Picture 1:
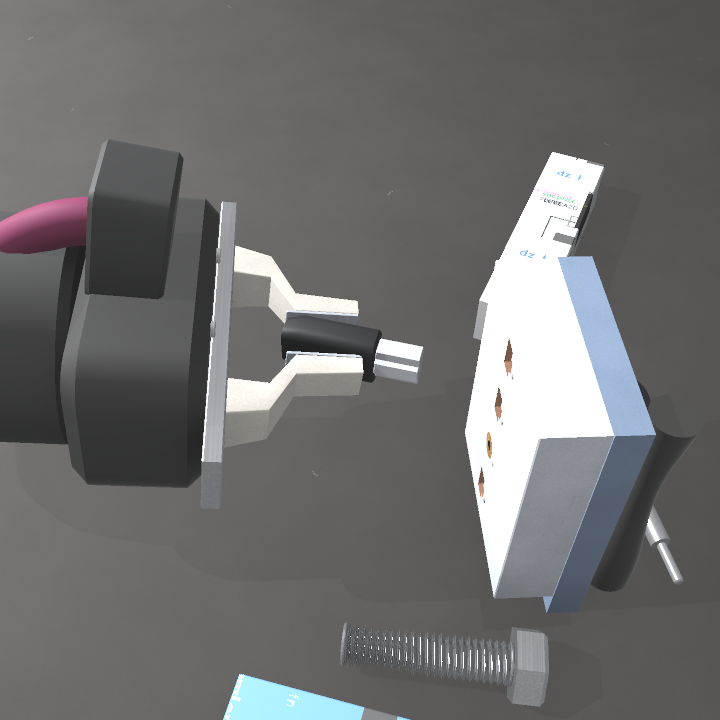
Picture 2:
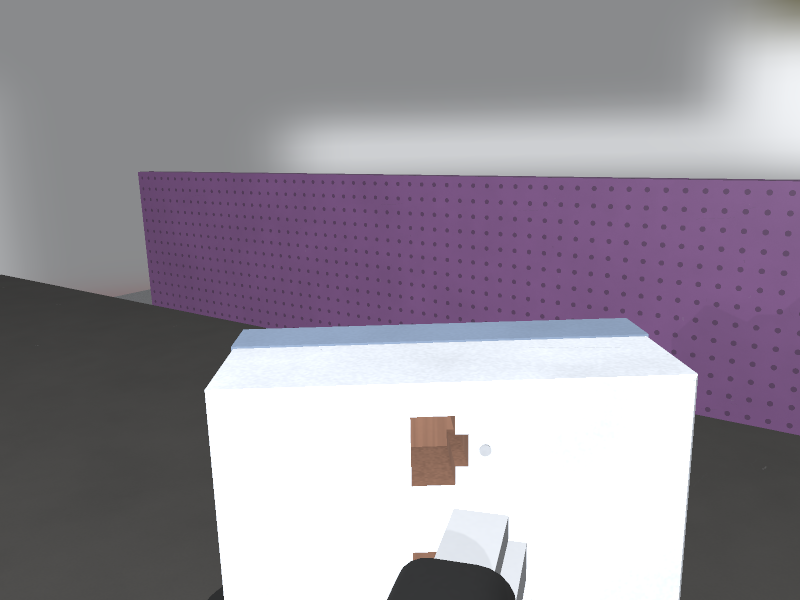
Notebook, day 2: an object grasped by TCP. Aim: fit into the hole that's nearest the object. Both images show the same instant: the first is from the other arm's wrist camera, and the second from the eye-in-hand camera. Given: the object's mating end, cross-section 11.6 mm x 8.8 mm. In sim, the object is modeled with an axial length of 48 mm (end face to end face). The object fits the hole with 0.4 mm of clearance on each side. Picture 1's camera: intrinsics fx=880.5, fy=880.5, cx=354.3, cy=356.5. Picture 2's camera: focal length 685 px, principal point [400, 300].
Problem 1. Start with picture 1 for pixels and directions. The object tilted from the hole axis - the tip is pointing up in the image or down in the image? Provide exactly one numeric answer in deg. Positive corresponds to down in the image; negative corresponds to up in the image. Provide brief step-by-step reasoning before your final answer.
Tip at [420, 365]
30 mm back along its center line: [334, 348]
If it were straight, that would be at [331, 368]
The difference has a component of 19.9 px up in the image
At about 2.95 px/mm, that's 19.9 / 2.95 = 6.7 mm
Its tail end leans asin(6.7 / 30) = 13° that way, so its tip points down in the image
Final answer: 13

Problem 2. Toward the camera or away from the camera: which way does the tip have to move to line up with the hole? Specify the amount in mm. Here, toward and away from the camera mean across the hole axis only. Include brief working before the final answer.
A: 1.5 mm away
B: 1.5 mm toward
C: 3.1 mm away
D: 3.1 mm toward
Picture 1: tip at [420, 365], hole at [508, 357]
Picture 2: tip at [481, 553], hole at [433, 451]
Let g be the gap along the axis, d the offset away from picture 1's camera, and s the offset downward in picture 1
s ≈ 2.0 mm
In picture 1 it looks 29.1 mm out along the axis: 0.98 g + 0.22 d = 29.1
In picture 2 it looks 3.7 mm across the axis (right is positive): -0.77 d + 0.64 s = 3.7
Solving: g = 30.4 mm, d = -3.1 mm
Final answer: C

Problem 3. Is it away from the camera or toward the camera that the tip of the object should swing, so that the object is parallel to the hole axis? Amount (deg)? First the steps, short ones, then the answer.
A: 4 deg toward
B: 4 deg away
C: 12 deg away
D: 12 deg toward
If it were straight, the object would be seen about 83° from end-on
It's seen about 95° from end-on
Its tail end leans 95 - 83 = 12° away from the camera, so its tip points toward the camera
Final answer: C

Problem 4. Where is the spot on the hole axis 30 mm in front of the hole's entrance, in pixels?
[421, 359]

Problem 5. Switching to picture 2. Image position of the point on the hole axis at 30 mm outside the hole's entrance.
[451, 559]

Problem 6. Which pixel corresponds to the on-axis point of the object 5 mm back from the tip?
[473, 578]

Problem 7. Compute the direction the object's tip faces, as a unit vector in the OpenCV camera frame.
[0.28, -0.23, 0.93]

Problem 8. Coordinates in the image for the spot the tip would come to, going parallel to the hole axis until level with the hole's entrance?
[454, 445]

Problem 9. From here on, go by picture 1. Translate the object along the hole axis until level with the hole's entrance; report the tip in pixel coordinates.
[510, 363]

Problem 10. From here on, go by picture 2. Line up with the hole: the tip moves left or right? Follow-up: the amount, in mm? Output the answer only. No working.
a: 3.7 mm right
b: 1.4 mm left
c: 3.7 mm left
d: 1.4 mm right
c
